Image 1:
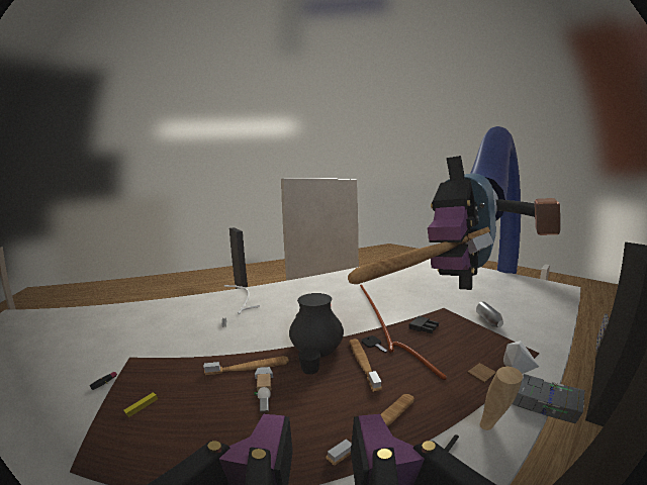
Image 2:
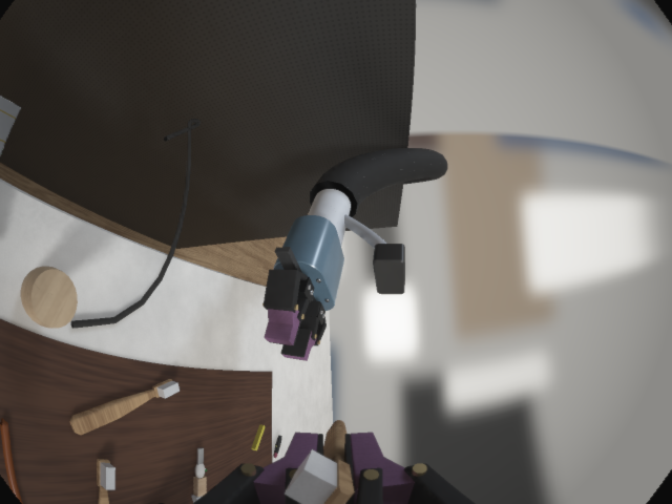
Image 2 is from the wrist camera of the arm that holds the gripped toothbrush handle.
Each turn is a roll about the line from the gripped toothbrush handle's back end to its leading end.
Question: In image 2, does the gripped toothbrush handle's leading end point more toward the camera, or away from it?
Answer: away
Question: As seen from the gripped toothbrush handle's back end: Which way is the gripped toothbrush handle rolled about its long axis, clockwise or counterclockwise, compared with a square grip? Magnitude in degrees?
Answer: clockwise, 31.8 degrees
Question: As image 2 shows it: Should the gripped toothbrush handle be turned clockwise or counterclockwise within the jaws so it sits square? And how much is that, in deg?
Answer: counterclockwise, 31.8 degrees
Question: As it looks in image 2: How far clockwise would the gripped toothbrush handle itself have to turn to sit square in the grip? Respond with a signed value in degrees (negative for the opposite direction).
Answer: -31.8
